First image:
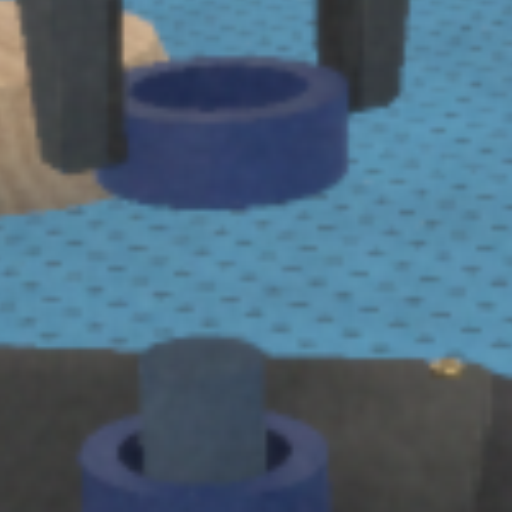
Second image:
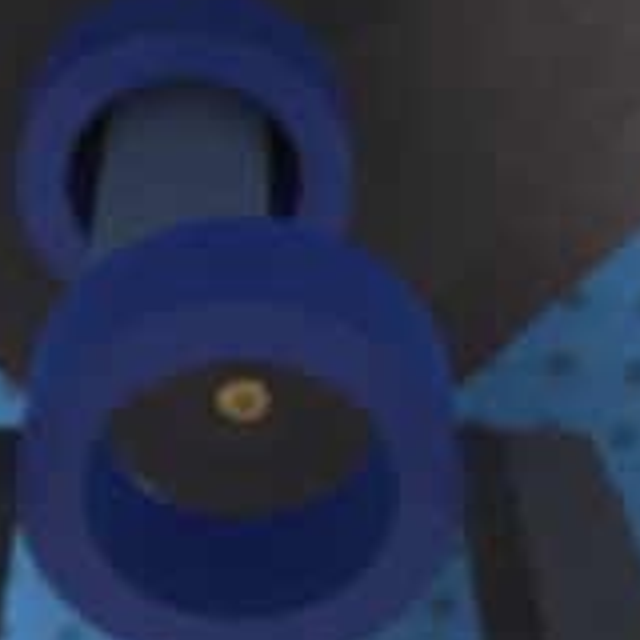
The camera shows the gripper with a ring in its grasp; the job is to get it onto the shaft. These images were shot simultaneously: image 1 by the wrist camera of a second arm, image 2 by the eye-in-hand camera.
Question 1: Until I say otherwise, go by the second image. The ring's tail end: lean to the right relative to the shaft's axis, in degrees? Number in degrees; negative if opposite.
0
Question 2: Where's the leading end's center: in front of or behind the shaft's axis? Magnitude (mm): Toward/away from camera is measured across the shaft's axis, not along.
In front, 2 mm
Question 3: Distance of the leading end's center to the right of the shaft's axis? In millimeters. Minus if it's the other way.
4
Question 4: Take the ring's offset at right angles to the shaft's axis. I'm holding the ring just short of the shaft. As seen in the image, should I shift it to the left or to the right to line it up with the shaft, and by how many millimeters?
To the left, 4 mm
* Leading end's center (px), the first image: [220, 173]
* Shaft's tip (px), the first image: [201, 356]
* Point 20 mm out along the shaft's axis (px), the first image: [196, 182]
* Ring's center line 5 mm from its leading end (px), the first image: [219, 129]
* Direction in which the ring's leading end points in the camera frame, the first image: [0.07, 0.94, 0.32]
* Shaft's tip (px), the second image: [180, 258]
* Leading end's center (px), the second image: [240, 396]
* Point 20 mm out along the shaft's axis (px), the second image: [171, 424]
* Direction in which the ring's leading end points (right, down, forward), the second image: [0.00, -0.36, 0.93]
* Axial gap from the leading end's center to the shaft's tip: 20 mm
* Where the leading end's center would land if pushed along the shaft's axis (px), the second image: [240, 235]
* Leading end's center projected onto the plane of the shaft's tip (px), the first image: [224, 343]
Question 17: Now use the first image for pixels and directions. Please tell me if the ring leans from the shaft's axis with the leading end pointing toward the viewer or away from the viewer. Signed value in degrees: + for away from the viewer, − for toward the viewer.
0
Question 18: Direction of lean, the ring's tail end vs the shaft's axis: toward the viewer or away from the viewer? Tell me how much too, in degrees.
0°
